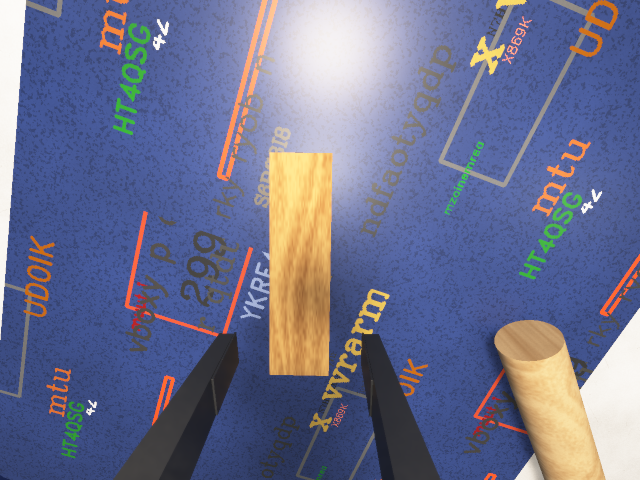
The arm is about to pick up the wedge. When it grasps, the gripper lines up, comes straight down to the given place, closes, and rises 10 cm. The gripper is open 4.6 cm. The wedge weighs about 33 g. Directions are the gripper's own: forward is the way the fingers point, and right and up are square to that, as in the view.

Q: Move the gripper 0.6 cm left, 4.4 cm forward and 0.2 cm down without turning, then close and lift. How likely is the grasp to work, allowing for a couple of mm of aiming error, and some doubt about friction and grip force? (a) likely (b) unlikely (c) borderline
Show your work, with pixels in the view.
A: Open fingertips: (250, 297) and (340, 298)
Their height above the table: 2.4 cm
Way in: clear.
Between the pads: nothing. They close 0.5 cm short of it.
Answer: b

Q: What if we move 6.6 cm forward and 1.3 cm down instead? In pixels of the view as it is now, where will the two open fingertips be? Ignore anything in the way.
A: (269, 298) and (348, 298)

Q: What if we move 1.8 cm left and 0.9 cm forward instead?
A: (199, 333) and (313, 334)

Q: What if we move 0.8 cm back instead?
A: (231, 362) and (363, 362)

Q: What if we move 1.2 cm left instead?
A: (205, 347) and (328, 347)
